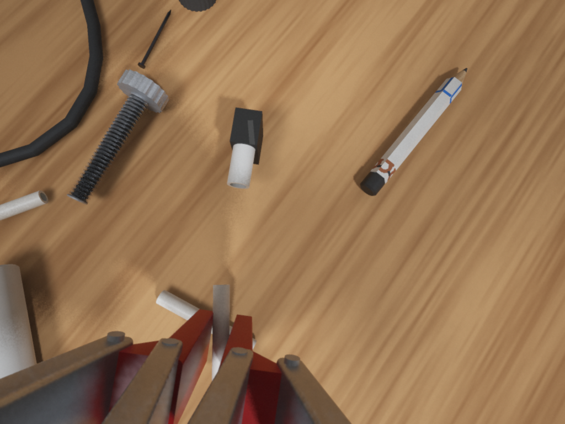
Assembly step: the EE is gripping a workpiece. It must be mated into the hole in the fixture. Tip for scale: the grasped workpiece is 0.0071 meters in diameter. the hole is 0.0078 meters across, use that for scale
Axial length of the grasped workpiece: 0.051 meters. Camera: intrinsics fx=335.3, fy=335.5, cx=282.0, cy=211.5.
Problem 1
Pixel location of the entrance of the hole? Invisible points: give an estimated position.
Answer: [238, 185]
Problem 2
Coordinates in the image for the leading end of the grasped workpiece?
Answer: [221, 284]
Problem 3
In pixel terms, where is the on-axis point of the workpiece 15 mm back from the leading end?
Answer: [221, 321]
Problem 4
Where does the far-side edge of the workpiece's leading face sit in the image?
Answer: [221, 284]
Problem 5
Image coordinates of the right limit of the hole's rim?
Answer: [246, 187]
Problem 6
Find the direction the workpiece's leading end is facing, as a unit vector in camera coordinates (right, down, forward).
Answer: [-0.02, -0.98, 0.18]
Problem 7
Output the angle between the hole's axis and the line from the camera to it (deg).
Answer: 76
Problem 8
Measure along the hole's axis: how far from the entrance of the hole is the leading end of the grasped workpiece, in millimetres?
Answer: 45.3 mm
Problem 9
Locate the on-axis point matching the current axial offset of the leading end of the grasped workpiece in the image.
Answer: [222, 284]
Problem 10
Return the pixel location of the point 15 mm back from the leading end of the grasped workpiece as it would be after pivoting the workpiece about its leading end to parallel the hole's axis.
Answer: [215, 320]
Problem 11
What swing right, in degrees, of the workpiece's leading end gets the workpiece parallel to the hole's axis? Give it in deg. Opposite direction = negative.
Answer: 9
